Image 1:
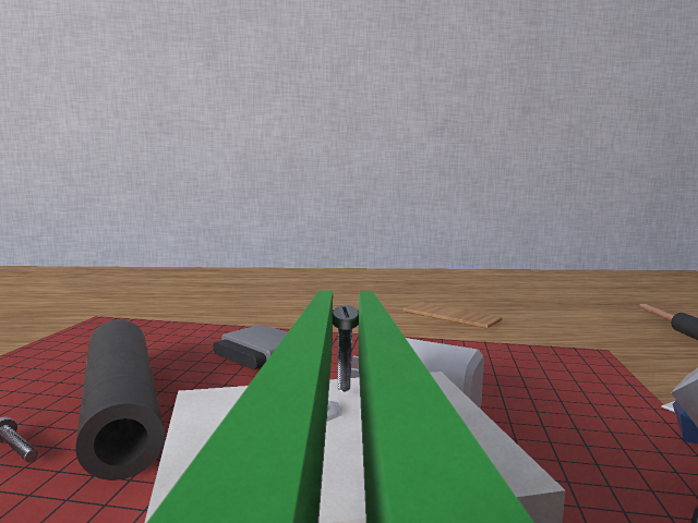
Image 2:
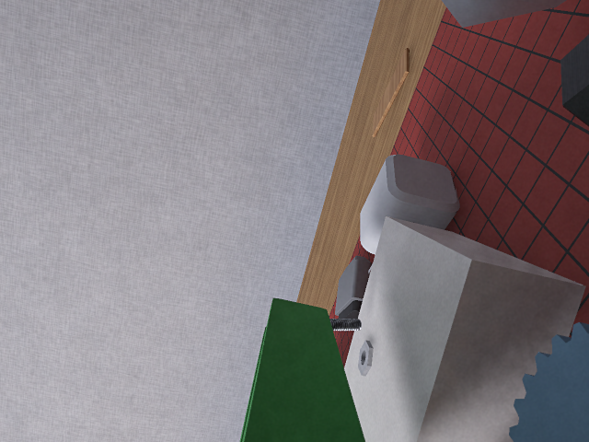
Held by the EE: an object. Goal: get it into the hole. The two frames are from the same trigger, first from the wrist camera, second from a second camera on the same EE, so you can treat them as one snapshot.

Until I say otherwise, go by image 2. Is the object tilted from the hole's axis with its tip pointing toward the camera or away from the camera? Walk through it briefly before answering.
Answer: If it were straight, the object would be seen about 74° from end-on
It's seen about 57° from end-on
Its rear end leans 74 - 57 = 17° toward the camera, so its tip points away from the camera
Final answer: away
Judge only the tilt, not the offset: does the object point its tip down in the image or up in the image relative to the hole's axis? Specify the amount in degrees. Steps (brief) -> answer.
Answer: Tip at (358, 324)
10 mm back along its center line: (332, 324)
If it were straight, that would be at (330, 318)
The difference has a component of 5.6 px down in the image
At about 3.09 px/mm, that's 5.6 / 3.09 = 1.8 mm
Its rear end leans asin(1.8 / 10) = 10° that way, so its tip points up in the image
Final answer: up, 10°
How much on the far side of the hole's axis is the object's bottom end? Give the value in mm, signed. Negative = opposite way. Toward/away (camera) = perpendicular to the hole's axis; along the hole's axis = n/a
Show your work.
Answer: Image 2: tip at (358, 324), hole at (363, 357)
Image 1: tip at (343, 387), hole at (322, 407)
Let g be the gap along the axis, d the offset away from image 2's camera, and s the offset downward in image 2
s ≈ -9.9 mm
In image 2 it looks 3.0 mm out along the axis: 0.96 g + 0.29 d + 0.01 s = 3.0
In image 1 it looks 6.2 mm across the axis (right is positive): -0.52 d - 0.86 s = 6.2
Solving: g = 1.9 mm, d = 4.4 mm
Final answer: 4.4
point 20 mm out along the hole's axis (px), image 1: (323, 338)
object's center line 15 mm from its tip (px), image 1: (344, 347)
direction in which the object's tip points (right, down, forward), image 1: [-0.02, 0.87, 0.49]
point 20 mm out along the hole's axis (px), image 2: (303, 344)
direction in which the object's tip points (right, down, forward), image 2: [0.91, 0.10, 0.40]
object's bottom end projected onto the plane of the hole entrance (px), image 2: (364, 325)
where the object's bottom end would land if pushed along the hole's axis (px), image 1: (343, 393)
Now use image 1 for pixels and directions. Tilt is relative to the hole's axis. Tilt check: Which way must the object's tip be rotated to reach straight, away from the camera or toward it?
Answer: The tip must be rotated 20° toward the camera.
